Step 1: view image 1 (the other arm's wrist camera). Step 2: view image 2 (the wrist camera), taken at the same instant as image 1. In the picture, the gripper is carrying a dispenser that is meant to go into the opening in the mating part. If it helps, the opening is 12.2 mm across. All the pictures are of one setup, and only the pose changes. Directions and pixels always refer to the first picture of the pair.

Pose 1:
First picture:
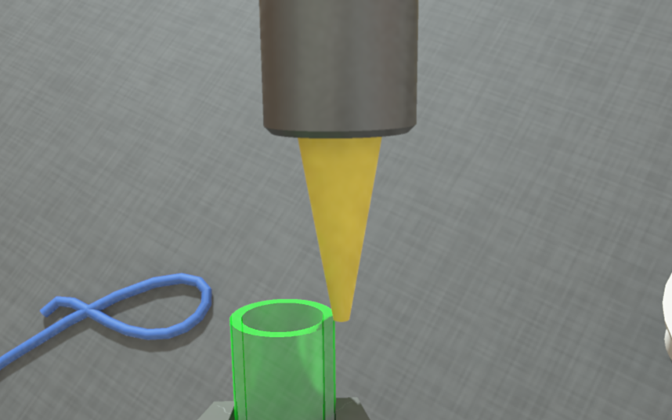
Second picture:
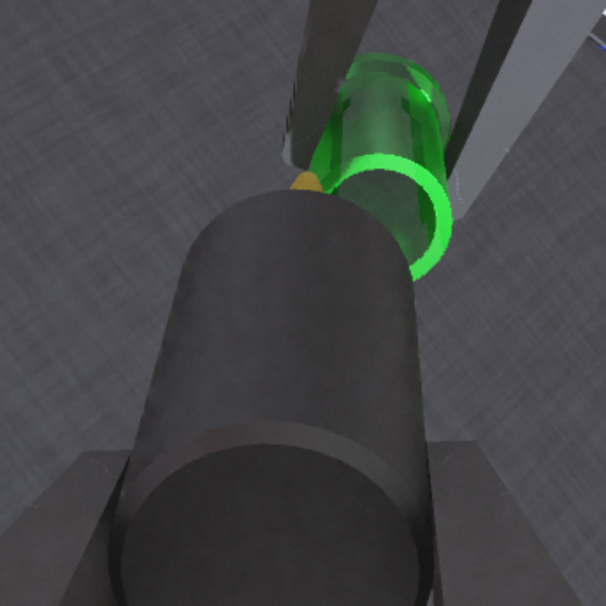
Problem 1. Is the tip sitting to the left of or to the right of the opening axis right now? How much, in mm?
8.6 mm right

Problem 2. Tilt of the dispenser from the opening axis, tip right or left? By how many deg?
0°

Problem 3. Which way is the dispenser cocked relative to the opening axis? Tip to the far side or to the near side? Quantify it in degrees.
0°
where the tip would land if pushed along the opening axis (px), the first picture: (341, 319)
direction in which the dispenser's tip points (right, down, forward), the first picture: [0.01, 0.97, 0.24]

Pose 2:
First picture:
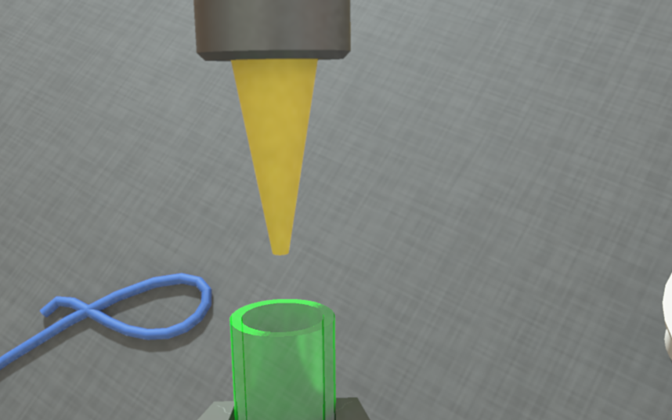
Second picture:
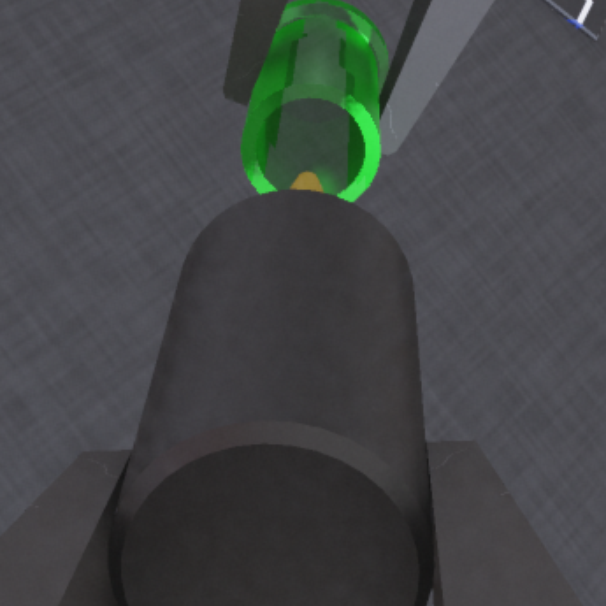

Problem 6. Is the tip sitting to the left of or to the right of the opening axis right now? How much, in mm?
0.0 mm

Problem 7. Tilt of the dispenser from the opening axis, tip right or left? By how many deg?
0°

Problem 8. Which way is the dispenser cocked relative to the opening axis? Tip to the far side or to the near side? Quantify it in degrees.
0°
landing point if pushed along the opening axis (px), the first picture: (282, 316)
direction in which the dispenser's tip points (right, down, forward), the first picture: [0.01, 0.97, 0.24]

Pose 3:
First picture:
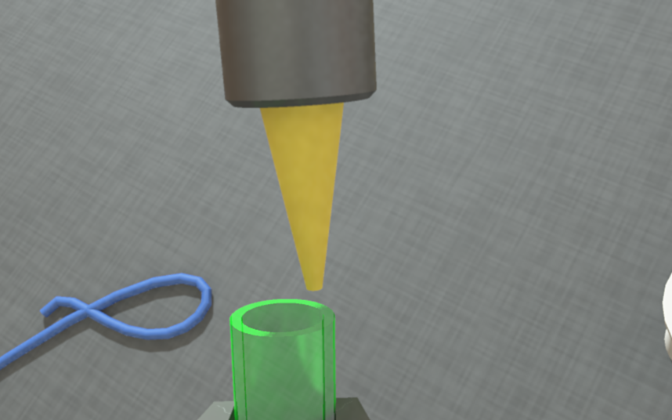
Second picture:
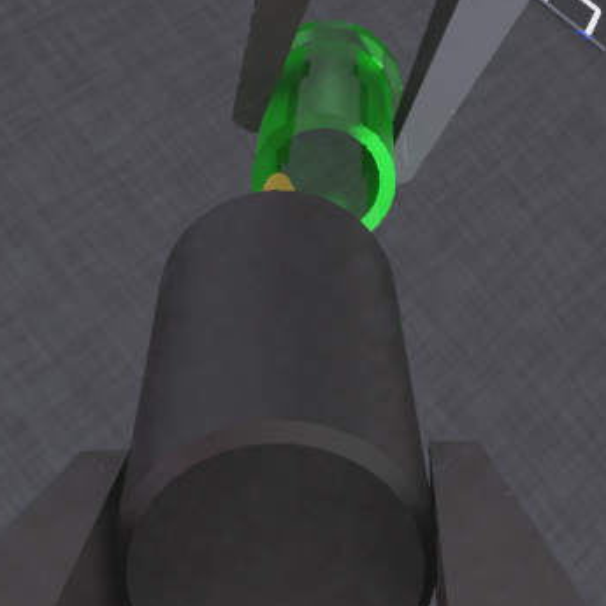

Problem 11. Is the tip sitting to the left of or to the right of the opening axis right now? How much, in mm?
4.8 mm right

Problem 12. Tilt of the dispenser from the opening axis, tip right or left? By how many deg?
3° right

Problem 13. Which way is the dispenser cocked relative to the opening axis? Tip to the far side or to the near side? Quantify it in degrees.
1° to the far side
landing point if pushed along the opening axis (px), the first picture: (314, 315)
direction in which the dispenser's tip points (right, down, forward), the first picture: [0.06, 0.96, 0.26]

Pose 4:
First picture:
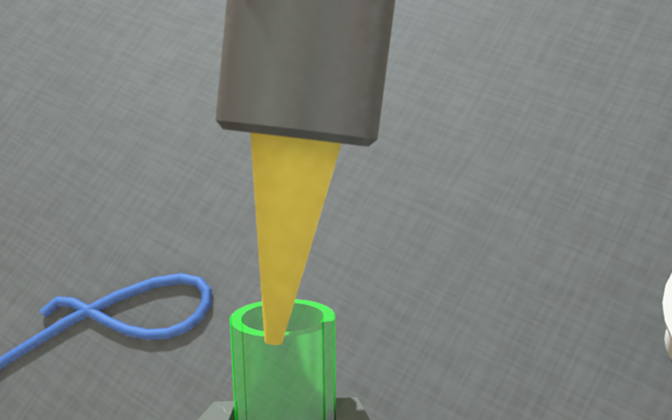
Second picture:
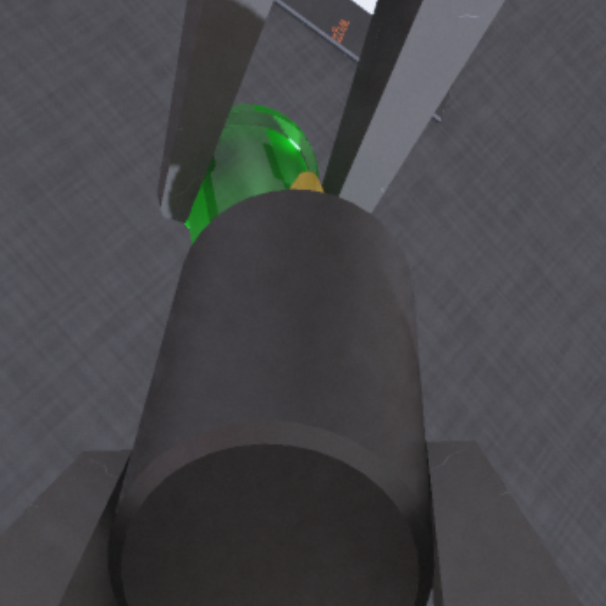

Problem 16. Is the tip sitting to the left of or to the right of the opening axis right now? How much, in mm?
1.4 mm left

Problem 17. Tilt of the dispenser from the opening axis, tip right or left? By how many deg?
8° left

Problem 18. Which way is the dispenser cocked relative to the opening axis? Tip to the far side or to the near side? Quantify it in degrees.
5° to the near side
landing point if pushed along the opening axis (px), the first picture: (273, 344)
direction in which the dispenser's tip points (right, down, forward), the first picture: [-0.12, 0.98, 0.14]

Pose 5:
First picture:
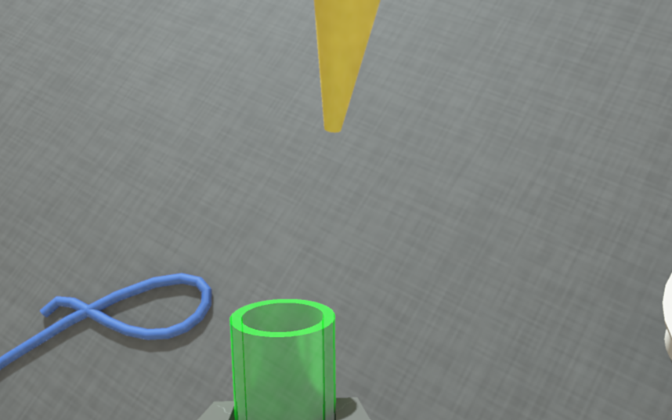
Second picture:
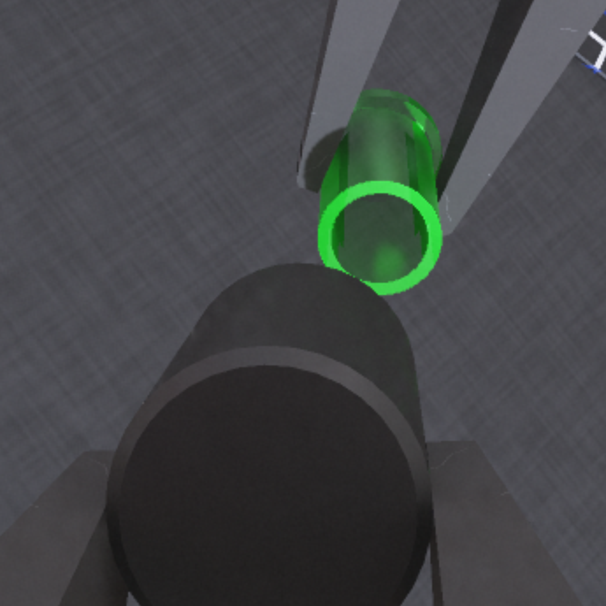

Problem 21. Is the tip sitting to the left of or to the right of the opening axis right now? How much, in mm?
7.7 mm right

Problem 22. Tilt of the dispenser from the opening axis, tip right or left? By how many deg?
6° left

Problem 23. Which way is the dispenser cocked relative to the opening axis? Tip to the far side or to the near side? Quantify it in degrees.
16° to the far side
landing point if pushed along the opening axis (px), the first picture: (334, 314)
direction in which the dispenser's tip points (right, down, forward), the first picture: [-0.09, 0.87, 0.49]
